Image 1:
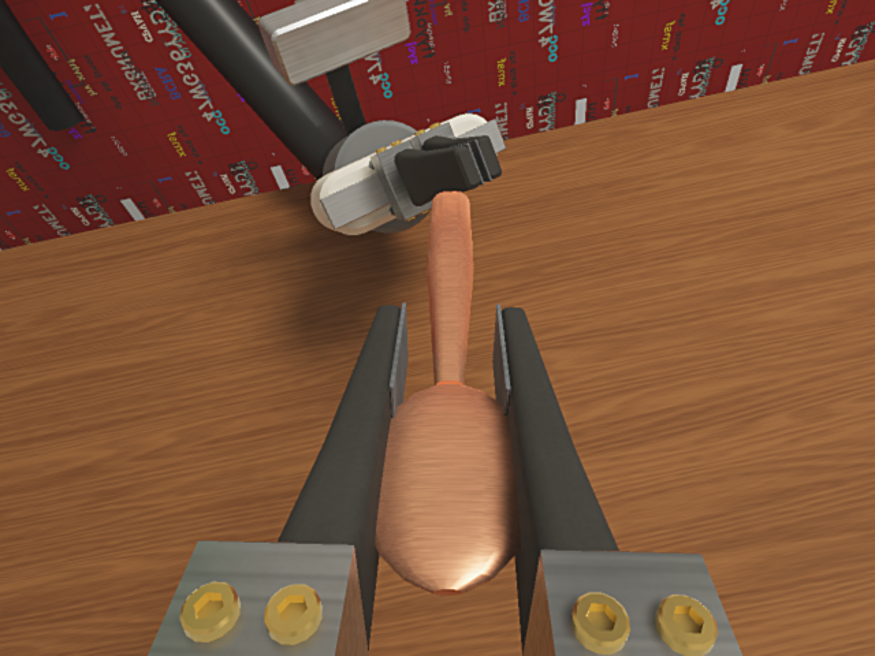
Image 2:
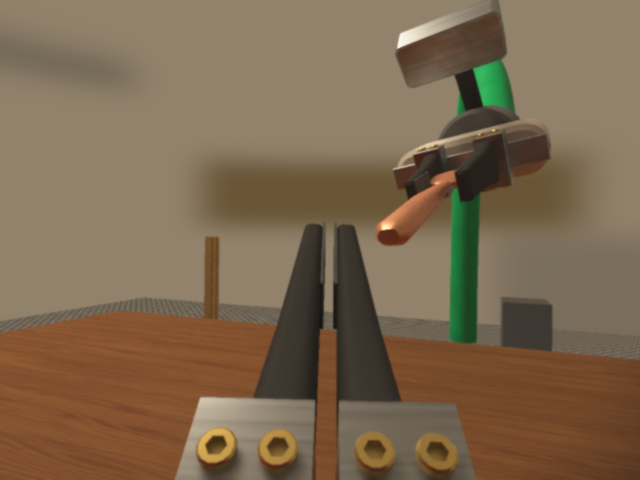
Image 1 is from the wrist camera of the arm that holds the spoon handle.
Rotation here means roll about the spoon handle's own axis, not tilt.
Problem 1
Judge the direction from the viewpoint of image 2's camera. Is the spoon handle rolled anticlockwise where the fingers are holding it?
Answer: no
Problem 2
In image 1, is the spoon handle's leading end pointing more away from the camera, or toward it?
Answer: away
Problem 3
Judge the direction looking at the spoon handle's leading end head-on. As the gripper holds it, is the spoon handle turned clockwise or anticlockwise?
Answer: clockwise
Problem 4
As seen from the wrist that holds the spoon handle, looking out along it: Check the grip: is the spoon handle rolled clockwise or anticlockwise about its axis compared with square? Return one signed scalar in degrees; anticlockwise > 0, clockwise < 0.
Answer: 3.5
